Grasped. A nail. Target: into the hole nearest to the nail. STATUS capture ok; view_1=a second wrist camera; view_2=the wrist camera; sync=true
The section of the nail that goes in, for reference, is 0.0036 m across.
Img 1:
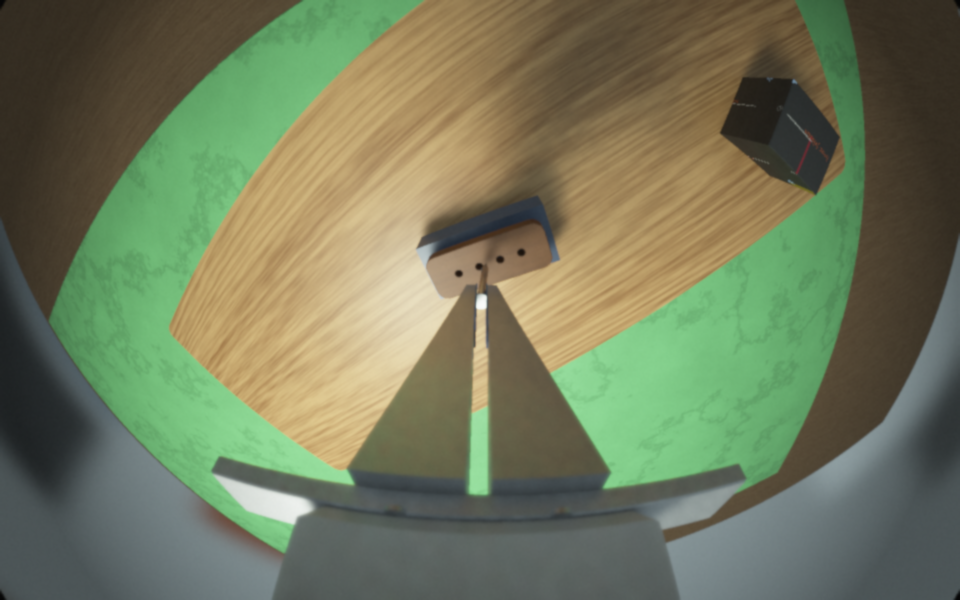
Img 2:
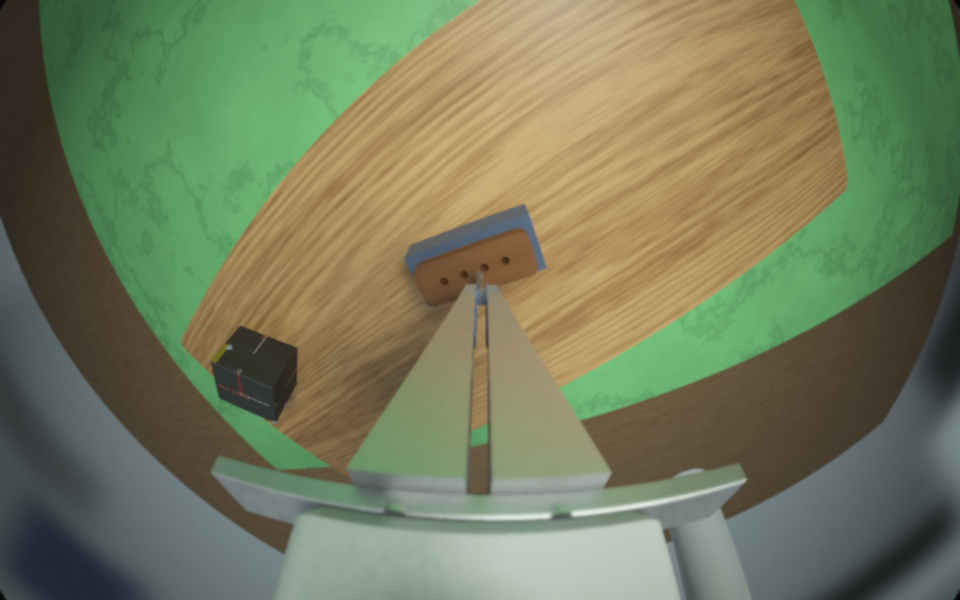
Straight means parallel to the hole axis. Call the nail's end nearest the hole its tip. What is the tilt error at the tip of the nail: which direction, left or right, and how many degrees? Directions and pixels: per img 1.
Right, 4°
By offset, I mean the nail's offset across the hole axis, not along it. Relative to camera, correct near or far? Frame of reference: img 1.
Far
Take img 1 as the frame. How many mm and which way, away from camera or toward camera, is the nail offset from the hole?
1.8 mm toward the camera.
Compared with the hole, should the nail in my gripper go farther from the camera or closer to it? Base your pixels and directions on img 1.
It should go farther from the camera.
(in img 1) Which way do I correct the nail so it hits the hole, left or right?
left
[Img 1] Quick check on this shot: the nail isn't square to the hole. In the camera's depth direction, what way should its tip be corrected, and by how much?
Away from the camera, 6°
